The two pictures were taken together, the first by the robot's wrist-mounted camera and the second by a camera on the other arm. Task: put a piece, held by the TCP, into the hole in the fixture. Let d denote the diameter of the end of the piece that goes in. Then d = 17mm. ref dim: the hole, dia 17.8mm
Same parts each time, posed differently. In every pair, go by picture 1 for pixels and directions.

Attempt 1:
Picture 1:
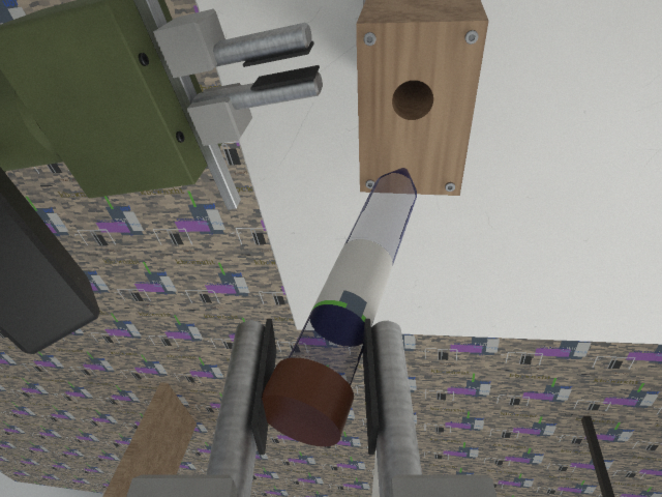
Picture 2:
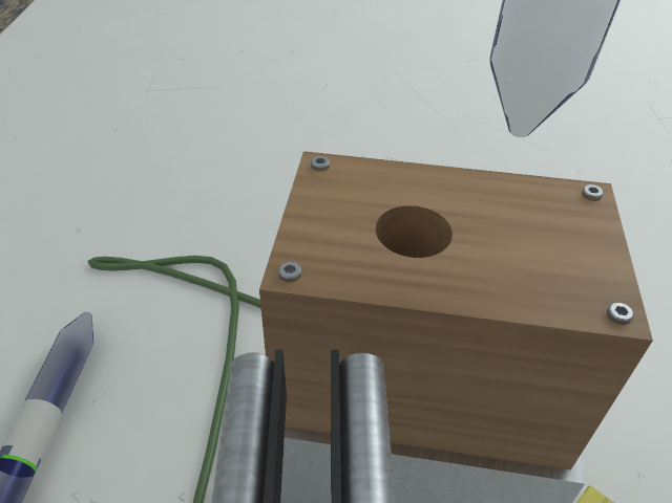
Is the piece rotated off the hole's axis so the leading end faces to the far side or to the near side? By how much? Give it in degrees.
0.8 degrees to the far side
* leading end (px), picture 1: [403, 172]
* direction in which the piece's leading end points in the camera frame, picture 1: [0.33, -0.64, 0.70]

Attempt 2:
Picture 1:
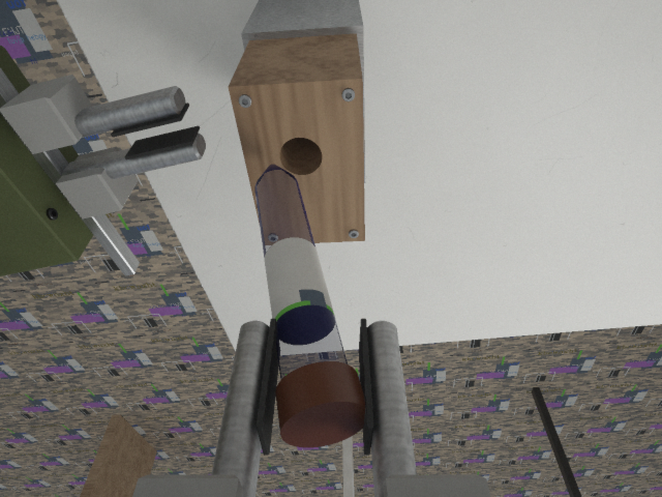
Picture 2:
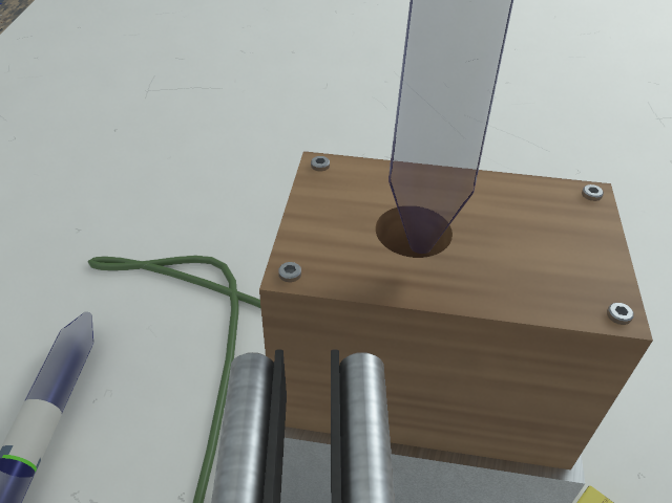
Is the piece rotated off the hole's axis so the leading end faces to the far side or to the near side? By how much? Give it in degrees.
2.6 degrees to the far side
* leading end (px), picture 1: [272, 168]
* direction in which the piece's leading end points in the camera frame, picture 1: [-0.21, -0.66, 0.72]

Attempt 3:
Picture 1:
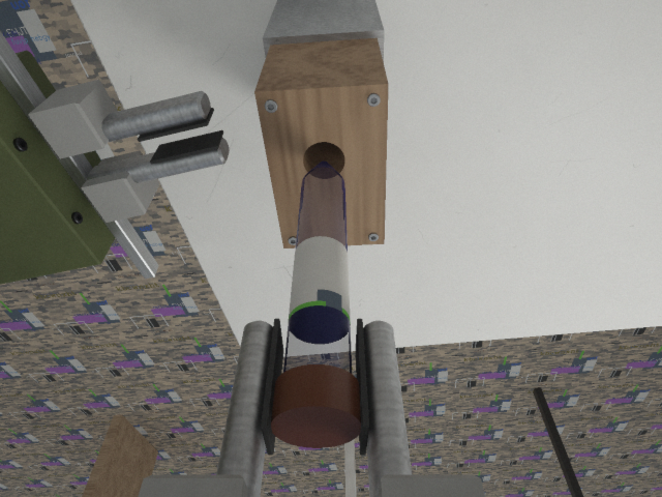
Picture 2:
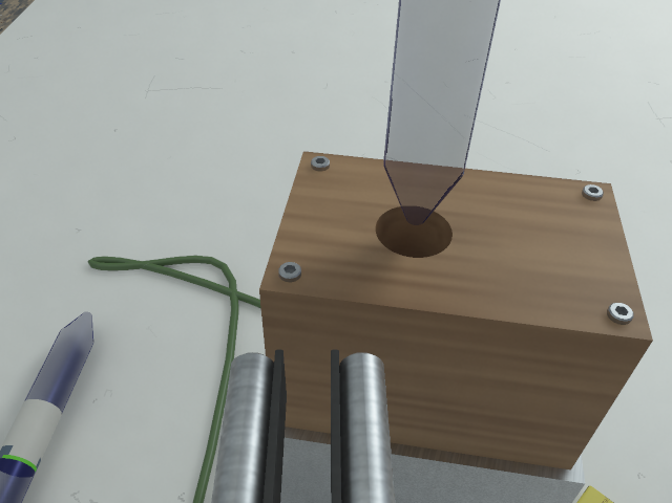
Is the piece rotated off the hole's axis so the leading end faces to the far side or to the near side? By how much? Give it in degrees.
0.0 degrees
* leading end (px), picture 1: [323, 165]
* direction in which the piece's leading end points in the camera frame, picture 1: [0.00, -0.68, 0.74]
